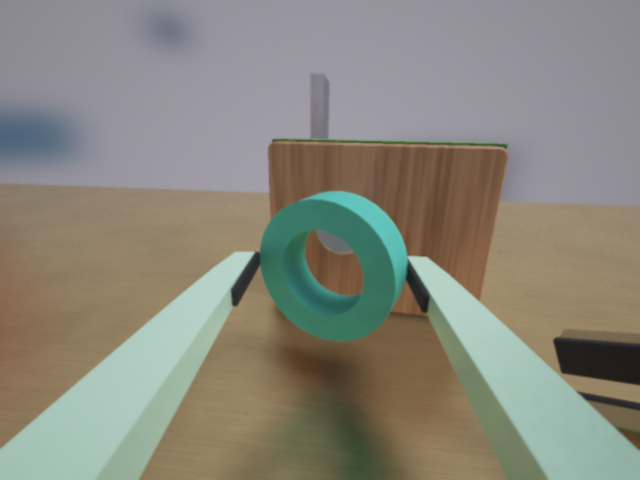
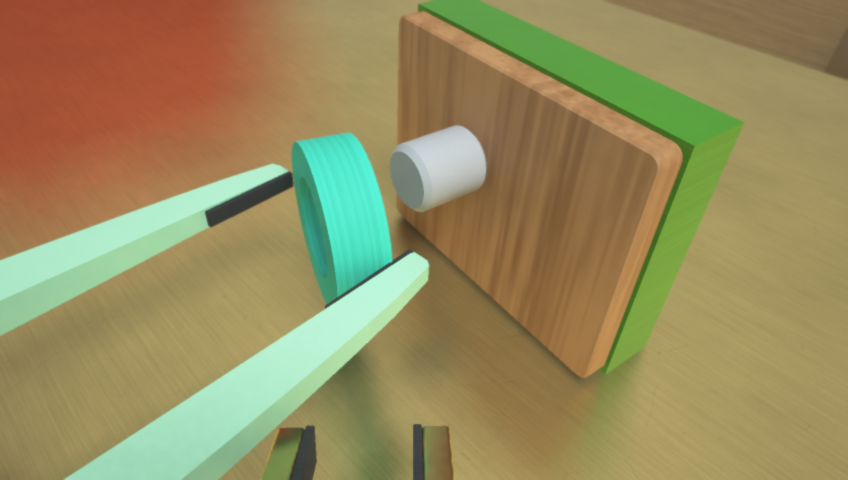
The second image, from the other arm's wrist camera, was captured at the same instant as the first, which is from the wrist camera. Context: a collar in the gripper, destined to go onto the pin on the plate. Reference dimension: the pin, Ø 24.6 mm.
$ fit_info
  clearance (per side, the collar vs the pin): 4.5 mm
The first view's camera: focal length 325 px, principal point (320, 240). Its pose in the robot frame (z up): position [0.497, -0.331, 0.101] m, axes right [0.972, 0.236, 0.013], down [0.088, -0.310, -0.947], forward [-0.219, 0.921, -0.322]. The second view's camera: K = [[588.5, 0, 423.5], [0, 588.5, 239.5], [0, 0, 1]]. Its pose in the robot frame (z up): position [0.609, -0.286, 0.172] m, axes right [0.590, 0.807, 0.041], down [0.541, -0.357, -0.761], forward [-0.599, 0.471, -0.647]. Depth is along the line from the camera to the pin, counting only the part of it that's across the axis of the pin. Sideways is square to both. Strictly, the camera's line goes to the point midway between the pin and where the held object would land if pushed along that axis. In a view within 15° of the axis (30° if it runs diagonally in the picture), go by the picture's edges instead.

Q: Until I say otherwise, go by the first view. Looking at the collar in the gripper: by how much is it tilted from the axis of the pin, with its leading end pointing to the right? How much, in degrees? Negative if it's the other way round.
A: 12.4
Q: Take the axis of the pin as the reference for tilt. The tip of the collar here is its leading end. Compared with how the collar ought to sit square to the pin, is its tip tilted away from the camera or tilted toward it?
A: Toward it
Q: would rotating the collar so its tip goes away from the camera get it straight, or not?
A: yes
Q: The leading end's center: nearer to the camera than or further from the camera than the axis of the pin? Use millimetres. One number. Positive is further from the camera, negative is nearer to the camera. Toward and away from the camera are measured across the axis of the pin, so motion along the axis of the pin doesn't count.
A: 3.8
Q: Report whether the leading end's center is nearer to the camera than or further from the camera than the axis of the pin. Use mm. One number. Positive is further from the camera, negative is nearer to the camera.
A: 3.8
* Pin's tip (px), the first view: (340, 231)
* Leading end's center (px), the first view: (339, 258)
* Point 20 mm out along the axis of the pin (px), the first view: (332, 245)
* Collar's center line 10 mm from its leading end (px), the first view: (329, 266)
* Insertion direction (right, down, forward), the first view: [0.24, -0.31, 0.92]
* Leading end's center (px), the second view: (364, 217)
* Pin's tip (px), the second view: (406, 180)
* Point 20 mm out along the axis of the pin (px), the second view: (356, 199)
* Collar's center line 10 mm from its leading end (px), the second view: (335, 223)
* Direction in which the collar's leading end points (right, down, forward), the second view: [0.93, -0.22, 0.31]
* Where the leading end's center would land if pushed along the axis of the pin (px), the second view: (411, 198)
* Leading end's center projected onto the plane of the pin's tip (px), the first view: (347, 243)
